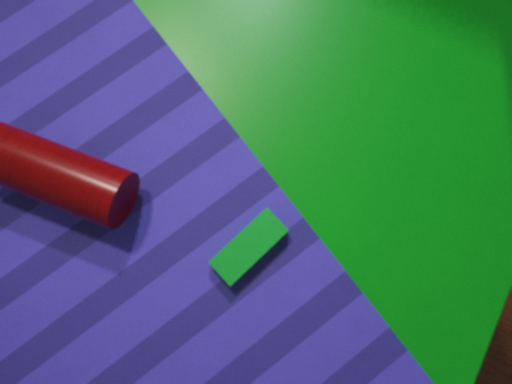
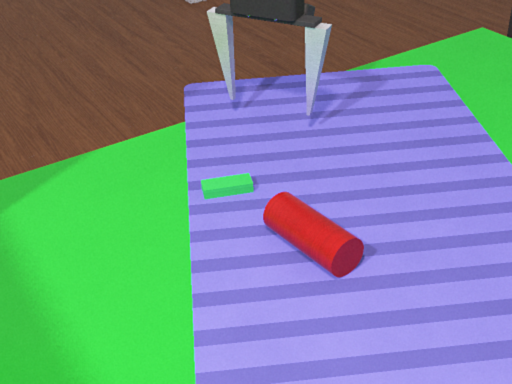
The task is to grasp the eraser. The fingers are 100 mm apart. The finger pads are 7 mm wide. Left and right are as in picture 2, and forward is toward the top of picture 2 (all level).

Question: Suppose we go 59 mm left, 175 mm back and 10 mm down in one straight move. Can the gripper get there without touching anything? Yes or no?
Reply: Yes
